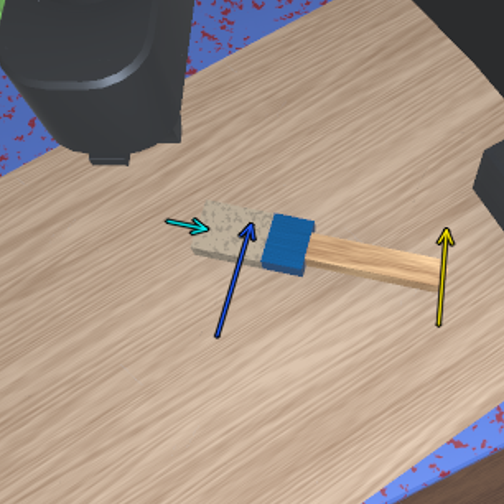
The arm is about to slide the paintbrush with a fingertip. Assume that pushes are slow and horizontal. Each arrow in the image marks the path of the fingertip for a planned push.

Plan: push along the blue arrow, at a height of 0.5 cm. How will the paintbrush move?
It slides, and turns clockwise by about 20° (seen from above).
